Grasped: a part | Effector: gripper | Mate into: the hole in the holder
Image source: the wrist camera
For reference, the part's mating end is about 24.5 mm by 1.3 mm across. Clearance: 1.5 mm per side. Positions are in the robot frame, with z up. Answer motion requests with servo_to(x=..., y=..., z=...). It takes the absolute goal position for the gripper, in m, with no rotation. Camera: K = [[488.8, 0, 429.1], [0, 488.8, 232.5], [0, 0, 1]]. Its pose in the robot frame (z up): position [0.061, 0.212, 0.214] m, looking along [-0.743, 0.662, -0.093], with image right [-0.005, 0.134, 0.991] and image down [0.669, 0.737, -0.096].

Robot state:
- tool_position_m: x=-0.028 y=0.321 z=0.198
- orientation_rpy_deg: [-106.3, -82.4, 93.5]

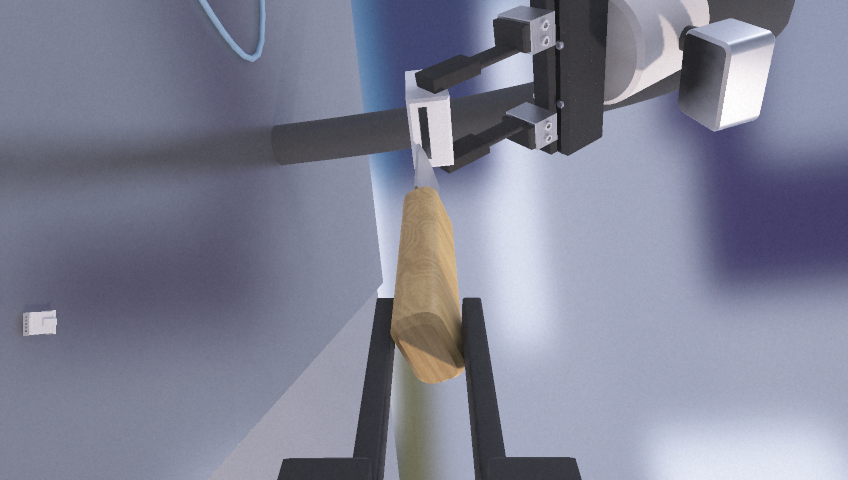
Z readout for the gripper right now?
0.198 m
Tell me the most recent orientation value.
[-106.3, -82.4, 93.5]
